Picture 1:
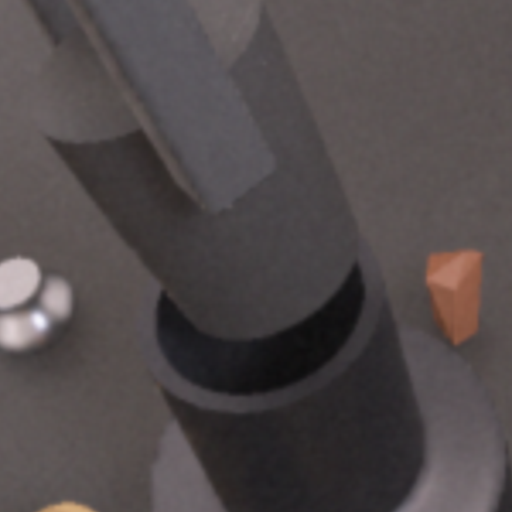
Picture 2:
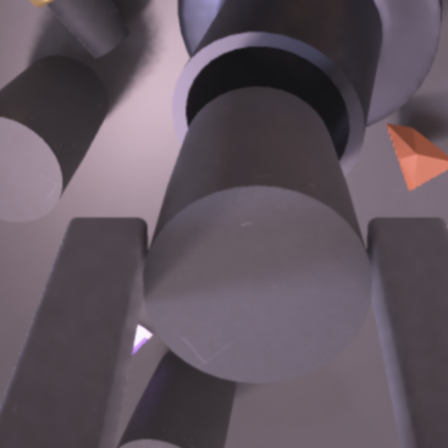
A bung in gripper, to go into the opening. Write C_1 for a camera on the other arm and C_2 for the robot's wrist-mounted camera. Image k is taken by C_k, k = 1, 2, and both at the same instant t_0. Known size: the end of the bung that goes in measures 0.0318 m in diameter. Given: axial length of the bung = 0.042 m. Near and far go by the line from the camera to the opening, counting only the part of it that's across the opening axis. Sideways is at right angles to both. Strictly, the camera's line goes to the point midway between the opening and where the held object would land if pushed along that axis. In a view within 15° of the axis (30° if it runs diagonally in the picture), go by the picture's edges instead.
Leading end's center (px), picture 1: (269, 263)
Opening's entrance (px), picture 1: (258, 303)
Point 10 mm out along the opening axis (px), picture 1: (242, 262)
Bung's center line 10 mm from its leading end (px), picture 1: (241, 217)
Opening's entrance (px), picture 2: (266, 121)
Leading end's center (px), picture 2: (257, 156)
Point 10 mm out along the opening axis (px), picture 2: (255, 148)
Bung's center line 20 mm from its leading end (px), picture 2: (257, 210)
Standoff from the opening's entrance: 6.7 mm
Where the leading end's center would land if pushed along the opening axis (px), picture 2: (264, 137)
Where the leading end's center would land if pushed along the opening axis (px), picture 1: (279, 291)
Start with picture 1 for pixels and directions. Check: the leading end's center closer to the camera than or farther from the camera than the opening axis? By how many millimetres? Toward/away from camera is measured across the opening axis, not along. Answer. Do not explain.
0.7 mm farther
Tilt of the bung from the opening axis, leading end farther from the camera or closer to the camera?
Closer
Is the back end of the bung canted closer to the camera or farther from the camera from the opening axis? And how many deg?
10 degrees farther
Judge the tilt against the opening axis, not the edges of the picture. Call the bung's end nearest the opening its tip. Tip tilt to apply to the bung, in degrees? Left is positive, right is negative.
+9°
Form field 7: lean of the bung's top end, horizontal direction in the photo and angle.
Left, 9°
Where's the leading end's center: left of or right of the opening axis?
Right
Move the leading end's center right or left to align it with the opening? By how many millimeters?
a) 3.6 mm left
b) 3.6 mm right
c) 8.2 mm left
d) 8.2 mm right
a
